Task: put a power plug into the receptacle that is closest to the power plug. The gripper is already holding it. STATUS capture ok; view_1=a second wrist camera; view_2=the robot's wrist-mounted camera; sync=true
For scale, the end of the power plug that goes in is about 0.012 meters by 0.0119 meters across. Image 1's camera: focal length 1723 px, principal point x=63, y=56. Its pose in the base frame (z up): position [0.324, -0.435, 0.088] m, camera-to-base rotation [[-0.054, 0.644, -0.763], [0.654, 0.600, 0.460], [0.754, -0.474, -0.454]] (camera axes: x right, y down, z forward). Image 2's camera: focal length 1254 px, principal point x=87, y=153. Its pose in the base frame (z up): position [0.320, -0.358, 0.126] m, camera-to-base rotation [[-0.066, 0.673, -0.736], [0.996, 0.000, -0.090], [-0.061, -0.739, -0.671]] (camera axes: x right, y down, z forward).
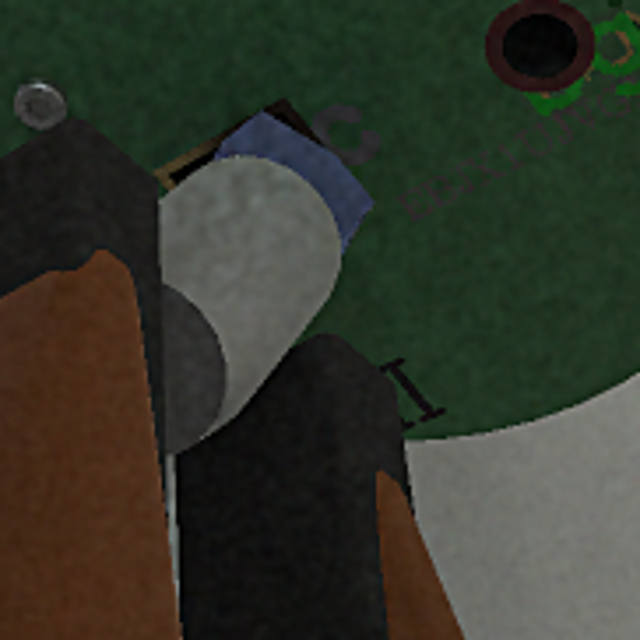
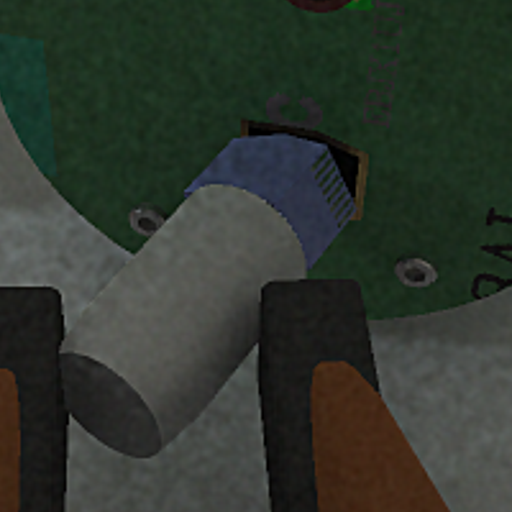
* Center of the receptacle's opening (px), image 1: x=266, y=194
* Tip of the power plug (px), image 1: x=291, y=203
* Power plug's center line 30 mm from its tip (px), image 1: x=168, y=331
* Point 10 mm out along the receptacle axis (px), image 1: x=252, y=260
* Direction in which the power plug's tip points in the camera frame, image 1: [0.40, -0.22, 0.89]
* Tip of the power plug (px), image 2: x=298, y=178
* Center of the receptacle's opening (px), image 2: x=301, y=176
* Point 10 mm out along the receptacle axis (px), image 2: x=283, y=238
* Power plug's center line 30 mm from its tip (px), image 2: x=143, y=360
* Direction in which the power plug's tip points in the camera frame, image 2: [0.59, -0.57, 0.57]
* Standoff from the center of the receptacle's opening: 3.6 mm
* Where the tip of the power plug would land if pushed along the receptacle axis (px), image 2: x=304, y=157
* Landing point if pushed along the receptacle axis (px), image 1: x=295, y=181
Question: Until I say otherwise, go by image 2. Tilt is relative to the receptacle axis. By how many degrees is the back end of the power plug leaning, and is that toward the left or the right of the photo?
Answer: 18°, toward the left.
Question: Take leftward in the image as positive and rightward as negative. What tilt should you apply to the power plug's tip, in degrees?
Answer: 18°
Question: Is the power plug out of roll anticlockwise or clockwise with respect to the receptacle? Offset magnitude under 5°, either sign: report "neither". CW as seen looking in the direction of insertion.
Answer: Anticlockwise
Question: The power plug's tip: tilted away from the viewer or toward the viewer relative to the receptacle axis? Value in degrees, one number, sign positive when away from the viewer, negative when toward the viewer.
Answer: -3
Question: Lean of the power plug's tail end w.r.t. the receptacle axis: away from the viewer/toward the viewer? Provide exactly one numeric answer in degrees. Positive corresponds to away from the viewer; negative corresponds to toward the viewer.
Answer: 3
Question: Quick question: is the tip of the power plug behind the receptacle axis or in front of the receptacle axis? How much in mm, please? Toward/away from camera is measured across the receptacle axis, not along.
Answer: In front, 3.0 mm
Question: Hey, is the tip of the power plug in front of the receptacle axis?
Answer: Yes
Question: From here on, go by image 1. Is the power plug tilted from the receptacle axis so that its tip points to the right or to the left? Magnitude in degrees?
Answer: Right, 13°
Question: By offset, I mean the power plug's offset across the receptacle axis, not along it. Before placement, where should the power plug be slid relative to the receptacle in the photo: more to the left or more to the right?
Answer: It should be slid more to the left.
